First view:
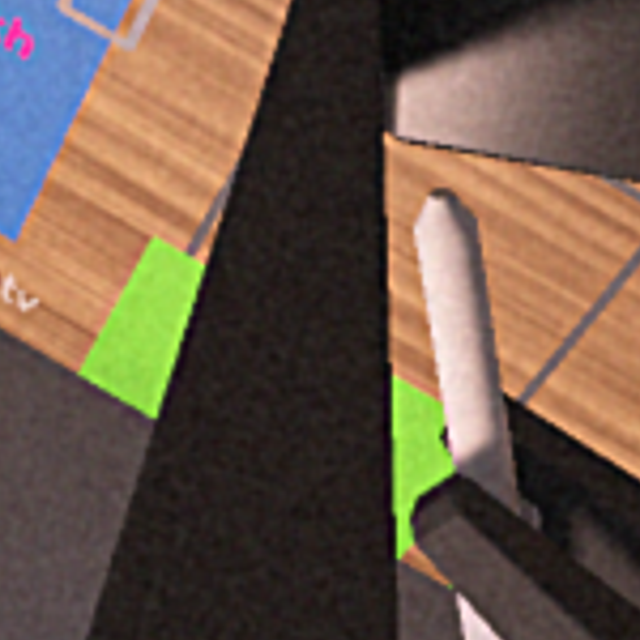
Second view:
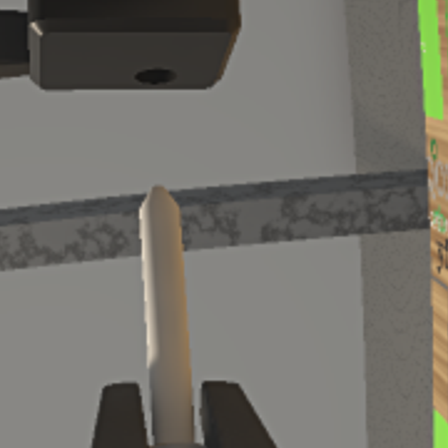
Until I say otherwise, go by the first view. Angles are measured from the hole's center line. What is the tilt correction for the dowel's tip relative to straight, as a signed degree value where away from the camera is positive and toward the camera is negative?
-1.8°

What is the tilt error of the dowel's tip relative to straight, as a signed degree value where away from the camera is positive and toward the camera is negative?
+1.8°

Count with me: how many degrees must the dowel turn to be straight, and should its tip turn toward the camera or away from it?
1.8 degrees, toward the camera.

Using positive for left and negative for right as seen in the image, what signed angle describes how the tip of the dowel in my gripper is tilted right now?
10.7°

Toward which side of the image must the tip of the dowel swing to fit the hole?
Right

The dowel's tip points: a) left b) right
a

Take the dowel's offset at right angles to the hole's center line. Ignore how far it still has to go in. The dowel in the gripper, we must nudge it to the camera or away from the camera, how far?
To the camera, 0.8 mm.

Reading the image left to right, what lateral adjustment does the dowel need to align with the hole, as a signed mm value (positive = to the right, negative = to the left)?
+4.3 mm

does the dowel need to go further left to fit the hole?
no

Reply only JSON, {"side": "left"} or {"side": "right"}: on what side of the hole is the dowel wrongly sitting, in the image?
{"side": "left"}
